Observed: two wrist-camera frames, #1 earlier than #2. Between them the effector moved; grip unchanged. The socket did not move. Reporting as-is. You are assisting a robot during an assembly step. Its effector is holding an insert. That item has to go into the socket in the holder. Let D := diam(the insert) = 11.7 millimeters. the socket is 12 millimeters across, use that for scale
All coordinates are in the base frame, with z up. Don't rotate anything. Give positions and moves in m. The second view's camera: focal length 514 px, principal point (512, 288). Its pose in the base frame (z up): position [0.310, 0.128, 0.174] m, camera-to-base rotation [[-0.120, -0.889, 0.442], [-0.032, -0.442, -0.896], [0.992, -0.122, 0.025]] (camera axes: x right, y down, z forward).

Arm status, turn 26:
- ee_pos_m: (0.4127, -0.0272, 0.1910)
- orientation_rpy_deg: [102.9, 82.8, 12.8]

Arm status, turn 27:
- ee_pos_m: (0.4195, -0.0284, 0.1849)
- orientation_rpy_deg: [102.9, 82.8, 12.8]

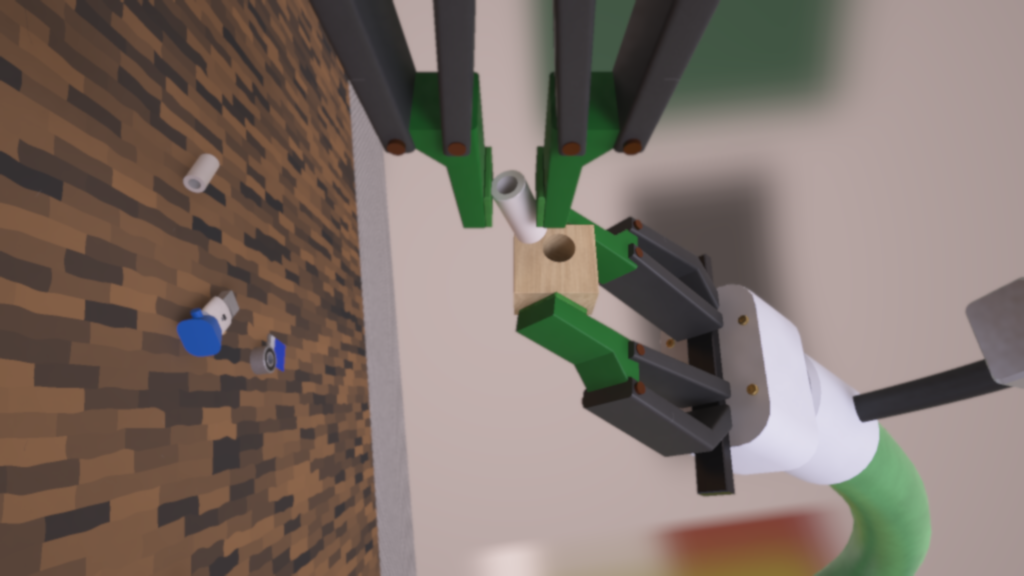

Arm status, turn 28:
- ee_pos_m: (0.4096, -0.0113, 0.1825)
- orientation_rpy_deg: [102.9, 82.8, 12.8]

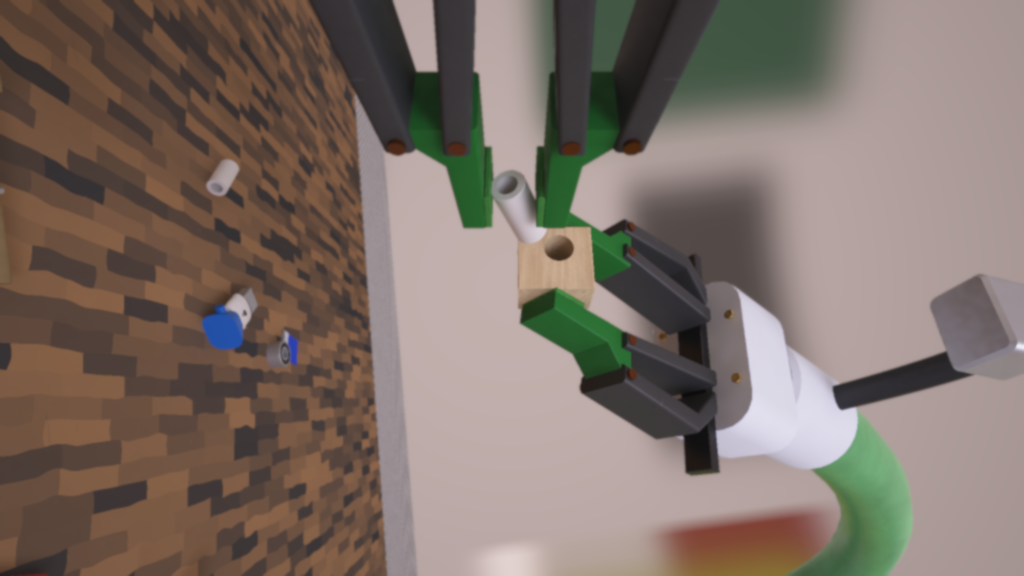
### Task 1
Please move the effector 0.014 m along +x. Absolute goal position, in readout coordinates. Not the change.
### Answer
(0.4236, -0.0113, 0.1825)
